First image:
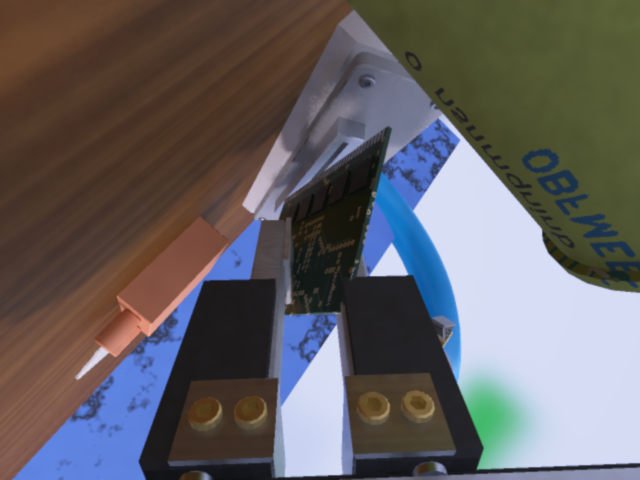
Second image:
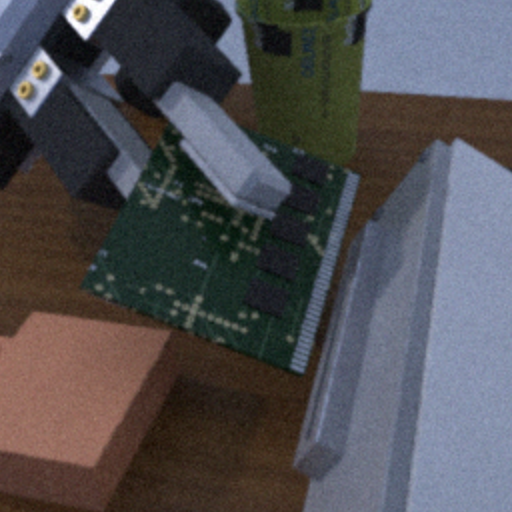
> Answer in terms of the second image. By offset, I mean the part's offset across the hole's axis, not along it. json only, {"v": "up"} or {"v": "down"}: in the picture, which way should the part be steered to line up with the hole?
{"v": "down"}
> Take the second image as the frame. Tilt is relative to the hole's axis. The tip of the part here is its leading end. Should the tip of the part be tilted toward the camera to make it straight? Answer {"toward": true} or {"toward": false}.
{"toward": false}
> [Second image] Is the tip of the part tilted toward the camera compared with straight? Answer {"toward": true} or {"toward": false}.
{"toward": true}
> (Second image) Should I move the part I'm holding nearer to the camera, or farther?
I should move it nearer.
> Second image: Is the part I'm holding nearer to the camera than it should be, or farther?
It's farther than it should be.
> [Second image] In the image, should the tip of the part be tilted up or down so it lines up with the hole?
down
